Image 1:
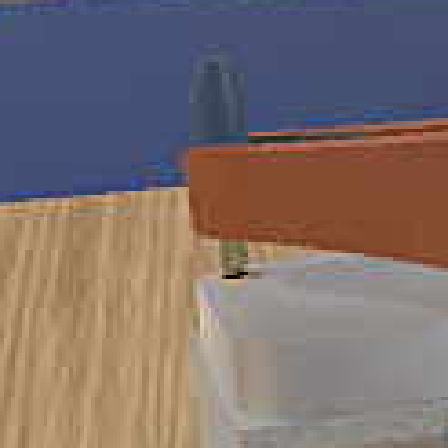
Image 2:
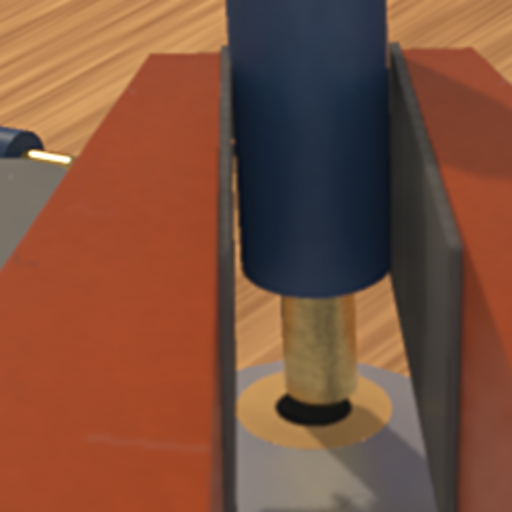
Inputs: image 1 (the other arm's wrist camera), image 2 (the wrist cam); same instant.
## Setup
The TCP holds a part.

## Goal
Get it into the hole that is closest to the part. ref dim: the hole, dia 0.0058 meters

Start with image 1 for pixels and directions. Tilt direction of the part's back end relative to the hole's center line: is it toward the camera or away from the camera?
toward

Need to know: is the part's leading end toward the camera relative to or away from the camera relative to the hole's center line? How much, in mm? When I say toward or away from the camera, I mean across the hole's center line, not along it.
away, 0.6 mm
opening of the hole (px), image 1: [234, 275]
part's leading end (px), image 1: [235, 270]
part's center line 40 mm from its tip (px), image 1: [216, 78]
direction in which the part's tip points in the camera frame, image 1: [0.12, 0.93, 0.35]
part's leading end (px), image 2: [321, 393]
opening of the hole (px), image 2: [313, 407]
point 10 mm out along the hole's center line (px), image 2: [311, 287]
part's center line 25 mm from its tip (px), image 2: [308, 82]
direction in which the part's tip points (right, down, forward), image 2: [0.06, 0.93, 0.35]
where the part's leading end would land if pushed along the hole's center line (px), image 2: [321, 406]
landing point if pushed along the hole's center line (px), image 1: [235, 275]

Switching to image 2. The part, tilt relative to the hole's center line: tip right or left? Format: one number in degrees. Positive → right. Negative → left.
1.1
